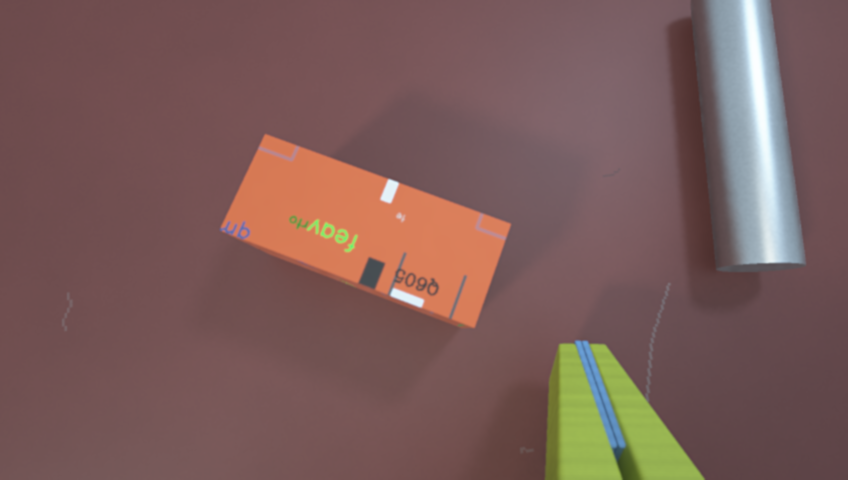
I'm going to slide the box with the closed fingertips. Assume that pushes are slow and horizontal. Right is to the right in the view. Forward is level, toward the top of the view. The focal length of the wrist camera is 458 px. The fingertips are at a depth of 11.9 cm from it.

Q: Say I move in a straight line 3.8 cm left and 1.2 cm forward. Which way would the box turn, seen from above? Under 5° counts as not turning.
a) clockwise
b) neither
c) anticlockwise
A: a

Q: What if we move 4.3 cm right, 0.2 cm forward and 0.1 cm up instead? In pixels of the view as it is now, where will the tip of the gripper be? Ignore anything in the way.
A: (741, 349)

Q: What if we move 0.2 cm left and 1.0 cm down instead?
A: (554, 356)

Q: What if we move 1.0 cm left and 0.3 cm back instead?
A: (537, 370)

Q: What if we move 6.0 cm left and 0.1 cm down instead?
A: (342, 358)
